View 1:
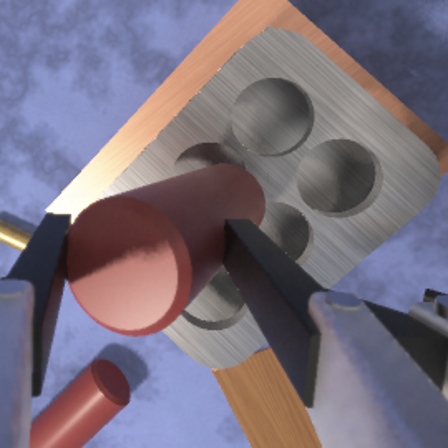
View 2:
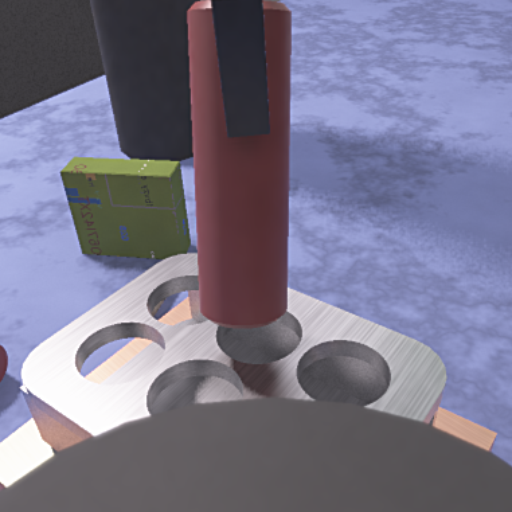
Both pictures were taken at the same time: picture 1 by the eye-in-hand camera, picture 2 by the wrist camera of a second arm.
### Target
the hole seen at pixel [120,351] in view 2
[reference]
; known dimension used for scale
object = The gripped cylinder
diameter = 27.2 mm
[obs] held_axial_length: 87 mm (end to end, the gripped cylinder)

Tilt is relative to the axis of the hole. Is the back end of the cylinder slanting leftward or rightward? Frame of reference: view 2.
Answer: It slants rightward.
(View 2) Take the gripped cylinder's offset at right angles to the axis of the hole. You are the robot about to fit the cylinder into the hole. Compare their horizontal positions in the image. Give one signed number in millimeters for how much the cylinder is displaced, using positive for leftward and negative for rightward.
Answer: -40.2 mm
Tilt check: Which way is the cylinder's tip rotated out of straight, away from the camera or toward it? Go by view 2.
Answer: The tip is rotated 16° toward the camera.
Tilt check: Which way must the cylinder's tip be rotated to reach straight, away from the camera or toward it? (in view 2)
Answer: The tip must be rotated 16° away from the camera.
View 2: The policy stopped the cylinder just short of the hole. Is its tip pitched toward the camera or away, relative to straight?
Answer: Its tip is pitched toward the camera.
